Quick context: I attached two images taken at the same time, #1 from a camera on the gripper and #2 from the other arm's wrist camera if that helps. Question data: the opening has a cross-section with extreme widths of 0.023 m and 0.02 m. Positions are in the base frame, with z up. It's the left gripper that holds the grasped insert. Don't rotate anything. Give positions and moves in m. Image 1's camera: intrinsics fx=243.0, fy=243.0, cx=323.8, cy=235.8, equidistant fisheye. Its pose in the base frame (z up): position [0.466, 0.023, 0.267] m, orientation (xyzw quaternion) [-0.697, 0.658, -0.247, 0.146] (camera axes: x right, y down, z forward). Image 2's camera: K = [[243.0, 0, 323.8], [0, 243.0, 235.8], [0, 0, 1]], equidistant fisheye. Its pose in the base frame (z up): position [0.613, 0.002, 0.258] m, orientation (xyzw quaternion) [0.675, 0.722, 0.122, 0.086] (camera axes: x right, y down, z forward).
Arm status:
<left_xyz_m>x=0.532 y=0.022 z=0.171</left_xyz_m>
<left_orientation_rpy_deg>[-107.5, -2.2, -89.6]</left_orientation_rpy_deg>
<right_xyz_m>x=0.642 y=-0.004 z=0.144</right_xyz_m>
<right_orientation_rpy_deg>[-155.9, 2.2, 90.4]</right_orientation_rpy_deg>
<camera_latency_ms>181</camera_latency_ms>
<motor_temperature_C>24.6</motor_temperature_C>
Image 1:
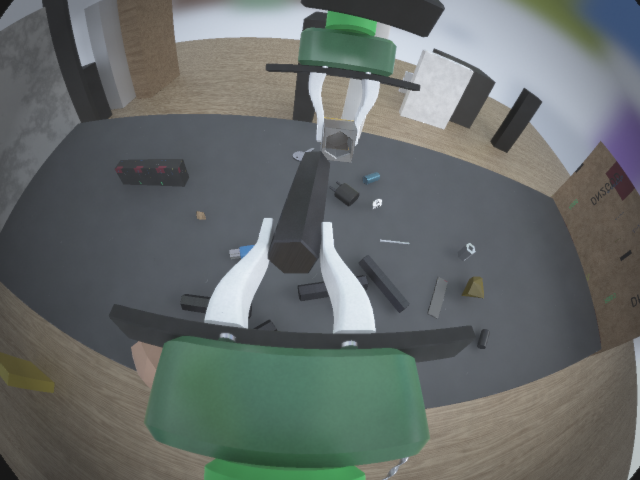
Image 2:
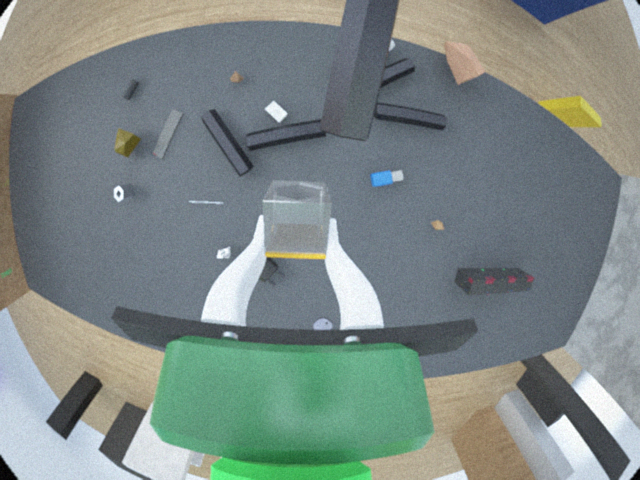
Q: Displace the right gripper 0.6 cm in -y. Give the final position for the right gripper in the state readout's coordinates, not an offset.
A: x=0.642 y=-0.010 z=0.144
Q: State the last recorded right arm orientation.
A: [-155.9, 2.2, 90.4]
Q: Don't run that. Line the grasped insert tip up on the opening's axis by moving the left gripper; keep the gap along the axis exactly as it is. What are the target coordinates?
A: x=0.533 y=0.004 z=0.177
